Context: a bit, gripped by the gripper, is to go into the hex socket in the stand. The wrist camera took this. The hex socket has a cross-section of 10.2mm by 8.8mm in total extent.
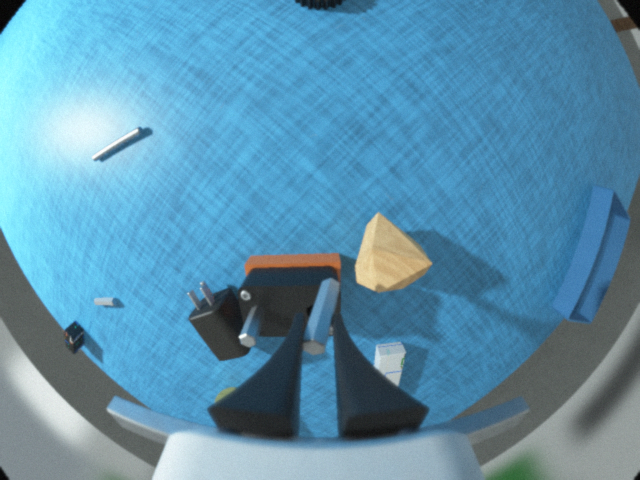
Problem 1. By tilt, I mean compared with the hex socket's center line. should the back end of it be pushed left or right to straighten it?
right
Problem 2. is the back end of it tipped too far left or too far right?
left
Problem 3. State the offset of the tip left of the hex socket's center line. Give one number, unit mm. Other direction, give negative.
-9.2
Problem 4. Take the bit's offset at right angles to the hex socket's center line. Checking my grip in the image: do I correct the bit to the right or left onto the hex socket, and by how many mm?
Left, 9.2 mm
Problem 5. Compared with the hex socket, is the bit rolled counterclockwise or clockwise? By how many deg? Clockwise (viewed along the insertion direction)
Clockwise, 2°
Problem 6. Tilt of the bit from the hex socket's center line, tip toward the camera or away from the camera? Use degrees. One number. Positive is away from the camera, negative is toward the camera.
-8
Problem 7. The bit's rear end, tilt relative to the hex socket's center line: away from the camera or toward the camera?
Away
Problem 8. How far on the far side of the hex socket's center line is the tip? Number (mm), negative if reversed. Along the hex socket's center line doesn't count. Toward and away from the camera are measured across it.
-25.7
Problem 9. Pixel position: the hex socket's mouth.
[314, 311]
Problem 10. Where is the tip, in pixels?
[331, 285]
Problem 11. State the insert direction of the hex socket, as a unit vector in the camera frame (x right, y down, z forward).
[-0.02, -0.33, 0.94]
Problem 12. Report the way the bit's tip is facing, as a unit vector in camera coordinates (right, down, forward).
[0.20, -0.46, 0.86]
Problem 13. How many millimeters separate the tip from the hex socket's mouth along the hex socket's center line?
16.8 mm
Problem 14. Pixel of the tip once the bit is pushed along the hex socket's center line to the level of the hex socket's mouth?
[329, 270]
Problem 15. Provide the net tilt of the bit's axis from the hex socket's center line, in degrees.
15°
